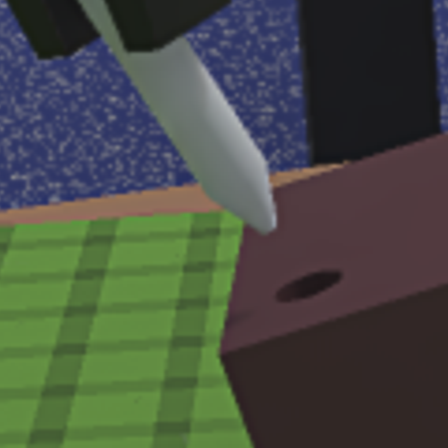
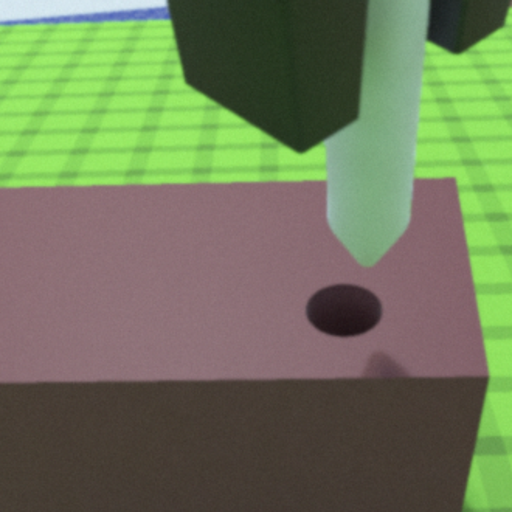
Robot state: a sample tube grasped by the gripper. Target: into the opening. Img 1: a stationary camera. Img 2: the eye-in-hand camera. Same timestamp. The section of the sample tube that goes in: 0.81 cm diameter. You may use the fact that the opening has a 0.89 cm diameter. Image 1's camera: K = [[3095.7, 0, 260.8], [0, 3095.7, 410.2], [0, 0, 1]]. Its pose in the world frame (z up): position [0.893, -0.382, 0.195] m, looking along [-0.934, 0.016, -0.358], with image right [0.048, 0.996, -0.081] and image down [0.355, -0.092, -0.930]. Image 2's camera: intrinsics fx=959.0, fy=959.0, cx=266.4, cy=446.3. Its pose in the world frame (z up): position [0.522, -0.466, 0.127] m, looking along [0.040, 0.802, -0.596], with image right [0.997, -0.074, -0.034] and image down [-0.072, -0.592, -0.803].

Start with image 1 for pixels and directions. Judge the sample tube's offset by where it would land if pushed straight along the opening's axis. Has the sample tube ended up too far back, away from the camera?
No
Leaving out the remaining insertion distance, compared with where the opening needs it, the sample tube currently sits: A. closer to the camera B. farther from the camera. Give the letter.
A
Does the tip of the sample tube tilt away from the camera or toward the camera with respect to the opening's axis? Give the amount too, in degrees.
Toward, 4.0 degrees
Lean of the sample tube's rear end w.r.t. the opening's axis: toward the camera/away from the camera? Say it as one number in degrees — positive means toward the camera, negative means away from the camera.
-4.0
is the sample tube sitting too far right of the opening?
no
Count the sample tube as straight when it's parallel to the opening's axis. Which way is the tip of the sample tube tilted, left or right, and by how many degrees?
Right, 12.9 degrees
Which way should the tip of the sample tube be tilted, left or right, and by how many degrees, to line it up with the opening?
Left, 12.9 degrees
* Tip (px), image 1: [270, 229]
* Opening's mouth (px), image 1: [308, 285]
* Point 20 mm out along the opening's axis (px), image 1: [253, 135]
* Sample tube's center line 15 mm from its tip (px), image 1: [202, 126]
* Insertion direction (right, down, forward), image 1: [0.33, 0.89, 0.33]
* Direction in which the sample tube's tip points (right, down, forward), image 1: [0.54, 0.81, 0.25]
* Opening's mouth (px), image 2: [344, 309]
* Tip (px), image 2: [367, 259]
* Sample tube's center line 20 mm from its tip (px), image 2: [371, 121]
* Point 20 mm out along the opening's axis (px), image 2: [348, 160]
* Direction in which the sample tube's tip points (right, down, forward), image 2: [0.08, 0.43, 0.90]
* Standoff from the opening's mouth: 8.9 mm
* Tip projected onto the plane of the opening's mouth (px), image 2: [364, 320]
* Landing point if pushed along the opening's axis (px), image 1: [294, 296]
